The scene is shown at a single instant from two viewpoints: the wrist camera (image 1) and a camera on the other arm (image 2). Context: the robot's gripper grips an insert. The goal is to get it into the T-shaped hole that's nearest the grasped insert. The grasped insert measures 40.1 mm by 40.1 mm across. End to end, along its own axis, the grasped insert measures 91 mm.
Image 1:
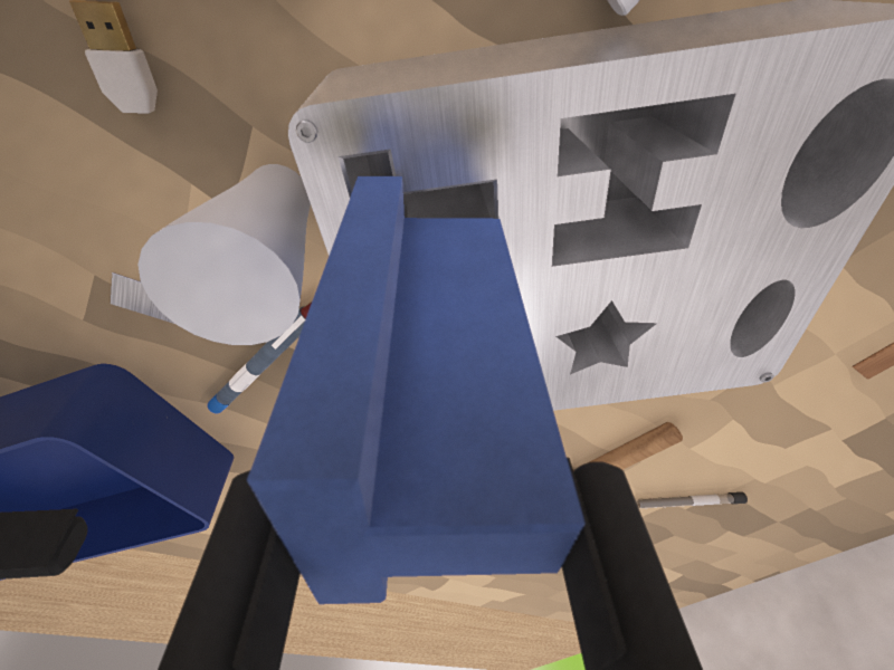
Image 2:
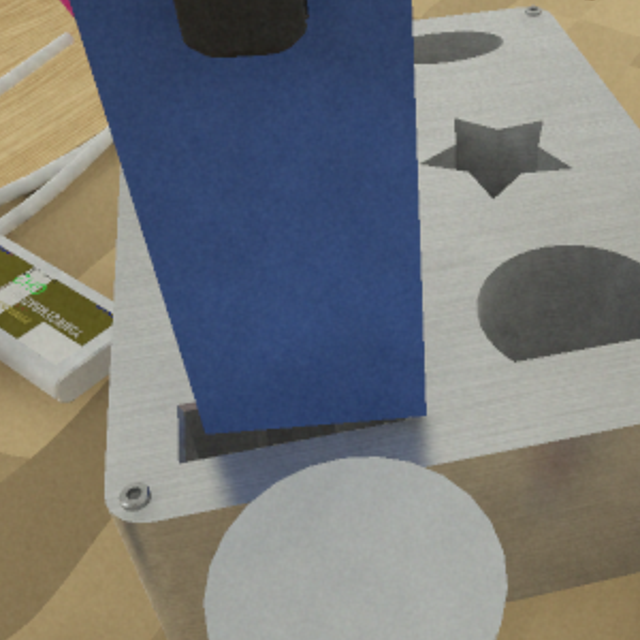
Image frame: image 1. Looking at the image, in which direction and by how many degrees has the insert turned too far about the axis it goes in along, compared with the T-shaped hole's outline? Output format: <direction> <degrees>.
clockwise 7.8
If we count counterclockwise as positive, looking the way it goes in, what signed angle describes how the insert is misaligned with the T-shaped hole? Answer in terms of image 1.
-7.8°
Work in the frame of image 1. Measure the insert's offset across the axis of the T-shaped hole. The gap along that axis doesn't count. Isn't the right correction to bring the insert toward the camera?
Yes
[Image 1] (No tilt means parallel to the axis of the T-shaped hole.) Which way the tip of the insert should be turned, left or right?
It should be turned to the left.
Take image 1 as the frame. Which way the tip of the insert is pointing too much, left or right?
It points too much to the right.
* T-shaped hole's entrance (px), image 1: (428, 219)
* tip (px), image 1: (432, 241)
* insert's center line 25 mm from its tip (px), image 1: (432, 288)
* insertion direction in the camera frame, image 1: [-0.07, -0.66, 0.75]
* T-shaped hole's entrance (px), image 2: (285, 359)
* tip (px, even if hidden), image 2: (317, 347)
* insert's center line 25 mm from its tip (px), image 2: (302, 252)
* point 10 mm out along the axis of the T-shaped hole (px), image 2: (278, 323)
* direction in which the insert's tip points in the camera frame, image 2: [0.02, 0.72, 0.70]
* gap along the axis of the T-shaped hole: 0.002 m
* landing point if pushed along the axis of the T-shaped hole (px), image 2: (318, 353)
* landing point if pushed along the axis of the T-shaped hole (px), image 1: (431, 239)
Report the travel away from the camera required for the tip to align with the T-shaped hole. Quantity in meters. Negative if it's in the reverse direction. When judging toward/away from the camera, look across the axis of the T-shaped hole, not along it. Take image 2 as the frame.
0.000
